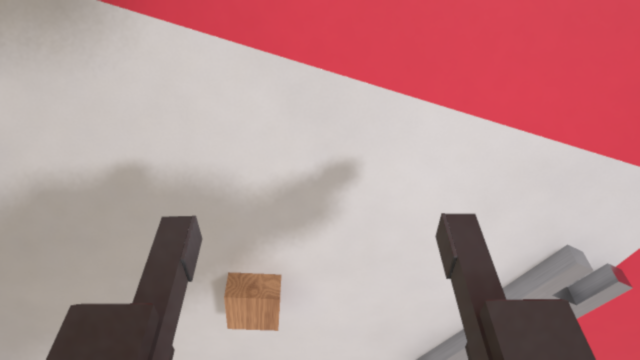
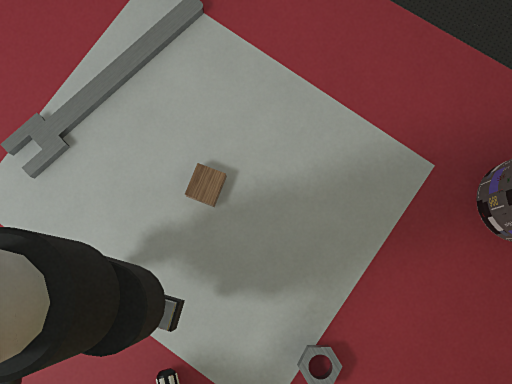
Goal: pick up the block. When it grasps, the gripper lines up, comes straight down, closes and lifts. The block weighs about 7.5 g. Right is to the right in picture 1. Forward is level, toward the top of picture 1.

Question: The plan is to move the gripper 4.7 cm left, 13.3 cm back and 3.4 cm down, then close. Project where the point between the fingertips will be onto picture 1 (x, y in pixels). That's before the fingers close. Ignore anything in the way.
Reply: (233, 341)

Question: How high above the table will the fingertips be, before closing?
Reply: 1.6 cm

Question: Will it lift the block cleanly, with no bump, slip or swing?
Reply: No.

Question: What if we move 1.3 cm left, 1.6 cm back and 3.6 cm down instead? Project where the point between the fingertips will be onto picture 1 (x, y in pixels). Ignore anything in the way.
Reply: (284, 181)

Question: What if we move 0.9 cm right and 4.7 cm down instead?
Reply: (342, 130)

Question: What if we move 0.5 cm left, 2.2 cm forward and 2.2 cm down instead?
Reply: (300, 120)

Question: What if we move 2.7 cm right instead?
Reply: (412, 225)
